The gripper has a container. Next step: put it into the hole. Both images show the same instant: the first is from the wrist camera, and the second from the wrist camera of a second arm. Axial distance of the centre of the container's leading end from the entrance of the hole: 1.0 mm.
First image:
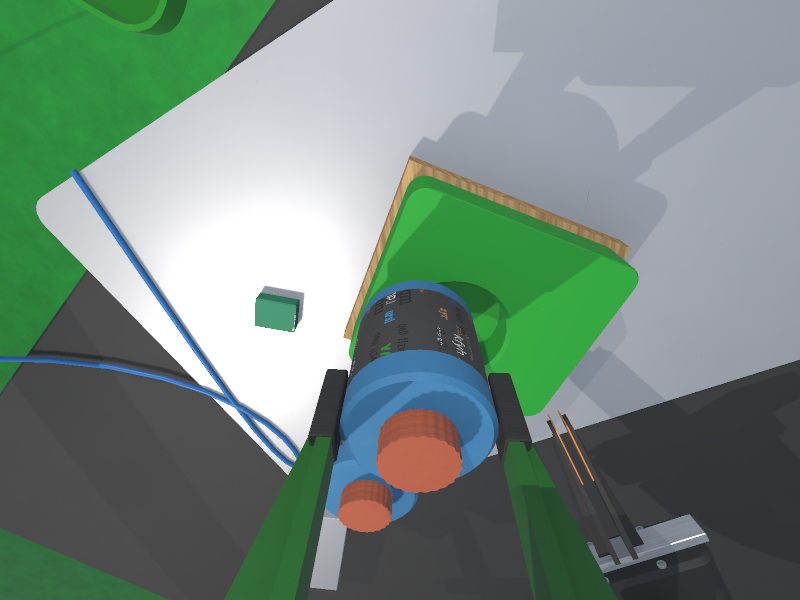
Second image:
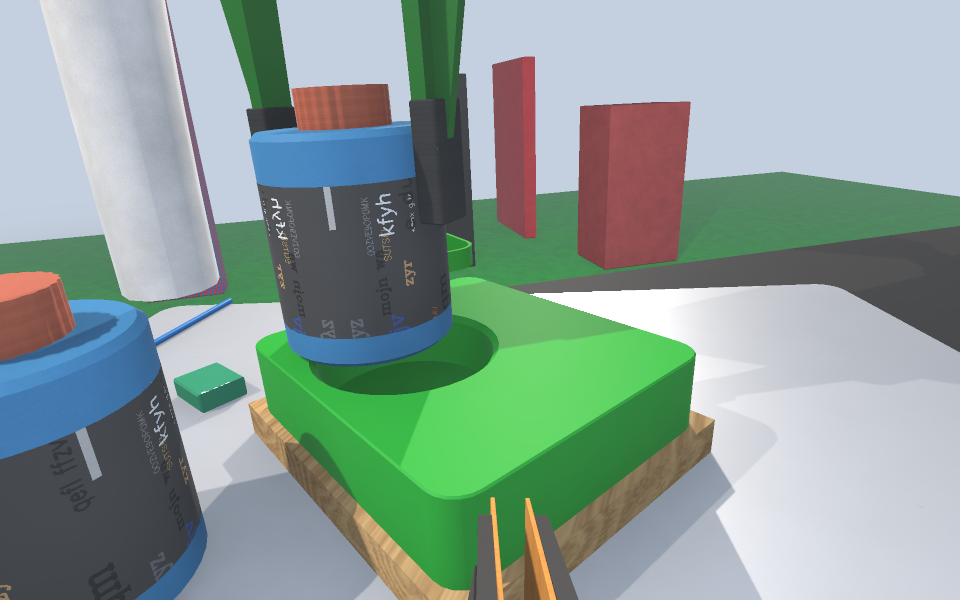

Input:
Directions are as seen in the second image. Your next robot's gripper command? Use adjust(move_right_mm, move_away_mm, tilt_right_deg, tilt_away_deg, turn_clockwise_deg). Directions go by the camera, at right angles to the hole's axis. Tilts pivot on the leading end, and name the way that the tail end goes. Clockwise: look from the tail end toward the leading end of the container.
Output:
adjust(10.8, -15.2, 0, 0, 0)
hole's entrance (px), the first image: (449, 335)
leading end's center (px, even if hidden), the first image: (416, 328)
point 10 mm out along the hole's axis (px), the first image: (451, 346)
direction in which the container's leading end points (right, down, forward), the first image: [0.02, -0.50, 0.87]
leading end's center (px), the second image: (372, 331)
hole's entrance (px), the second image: (405, 347)
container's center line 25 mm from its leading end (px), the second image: (364, 266)
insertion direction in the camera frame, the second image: [0.04, 0.94, 0.35]
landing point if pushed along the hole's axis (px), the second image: (373, 333)
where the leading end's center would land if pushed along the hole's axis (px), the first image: (416, 327)
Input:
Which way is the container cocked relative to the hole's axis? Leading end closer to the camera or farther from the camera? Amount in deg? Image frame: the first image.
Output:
1° closer
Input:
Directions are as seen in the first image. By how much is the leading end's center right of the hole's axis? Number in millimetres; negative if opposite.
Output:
-17.3
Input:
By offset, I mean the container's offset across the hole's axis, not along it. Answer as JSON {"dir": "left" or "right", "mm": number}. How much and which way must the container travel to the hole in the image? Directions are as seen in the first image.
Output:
{"dir": "right", "mm": 17.3}
